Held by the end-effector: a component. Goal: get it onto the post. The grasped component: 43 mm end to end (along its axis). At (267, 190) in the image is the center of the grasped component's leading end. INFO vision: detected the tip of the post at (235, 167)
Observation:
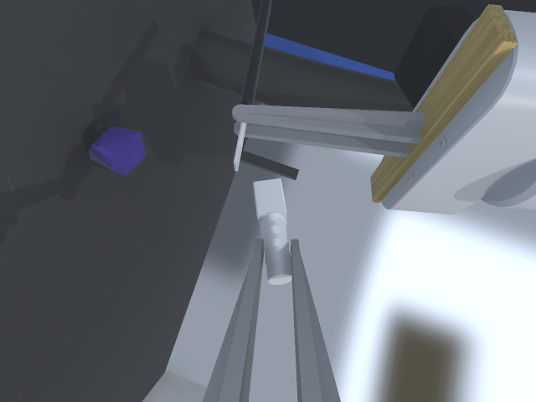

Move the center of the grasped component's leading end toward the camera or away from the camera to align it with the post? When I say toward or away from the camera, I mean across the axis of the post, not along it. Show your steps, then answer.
Leading end at (267, 190), post at (235, 167)
Gap along the axis ≈ 14.0 mm
Pushed straight on, it lands at (271, 165)
Its miss has a component of 7.0 px toward the camera
Scale that way ≈ 1.04 px/mm
Offset = 7.0 / 1.04 = 6.7 mm
Answer: Away
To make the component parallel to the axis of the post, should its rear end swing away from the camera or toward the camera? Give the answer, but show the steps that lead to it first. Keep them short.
Leading end at (267, 190)
30 mm back along its center line: (276, 250)
If it were straight, that would be at (260, 250)
The difference has a component of 1.0 px toward the camera
At about 0.68 px/mm, that's 1.0 / 0.68 = 1.5 mm
Its rear end leans asin(1.5 / 30) = 3° that way, so its leading end points away from the camera
Answer: Away
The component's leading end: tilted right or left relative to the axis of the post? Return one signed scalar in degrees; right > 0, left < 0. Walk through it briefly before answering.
Leading end at (267, 190)
30 mm back along its center line: (276, 250)
If it were straight, that would be at (260, 250)
The difference has a component of 16.0 px right
At about 2.28 px/mm, that's 16.0 / 2.28 = 7.0 mm
Its rear end leans asin(7.0 / 30) = 13° that way, so its leading end points left
Answer: -13
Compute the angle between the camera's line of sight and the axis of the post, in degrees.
59°
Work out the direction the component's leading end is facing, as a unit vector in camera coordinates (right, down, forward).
[-0.14, -0.89, 0.44]
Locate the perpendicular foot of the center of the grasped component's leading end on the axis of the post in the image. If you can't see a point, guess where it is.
(231, 190)
